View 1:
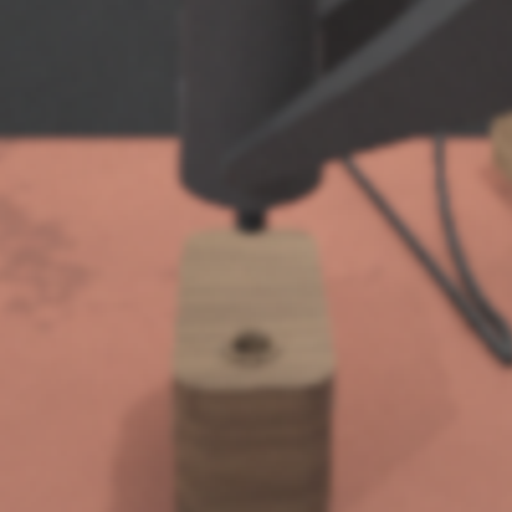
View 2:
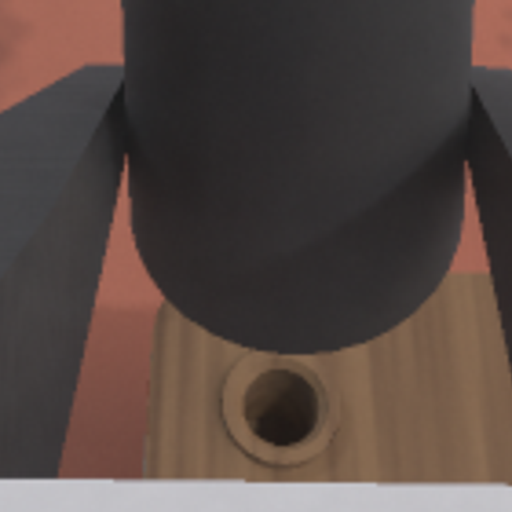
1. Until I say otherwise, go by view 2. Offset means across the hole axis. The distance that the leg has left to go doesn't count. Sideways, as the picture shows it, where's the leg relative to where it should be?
Too far left

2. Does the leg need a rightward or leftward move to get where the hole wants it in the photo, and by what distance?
Rightward, 1.4 mm

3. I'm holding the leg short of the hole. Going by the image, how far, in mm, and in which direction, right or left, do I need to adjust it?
1.4 mm, right

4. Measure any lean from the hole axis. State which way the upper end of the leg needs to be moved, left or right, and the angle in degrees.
Right, 6 degrees

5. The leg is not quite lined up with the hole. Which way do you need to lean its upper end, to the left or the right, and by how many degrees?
To the right, 6°
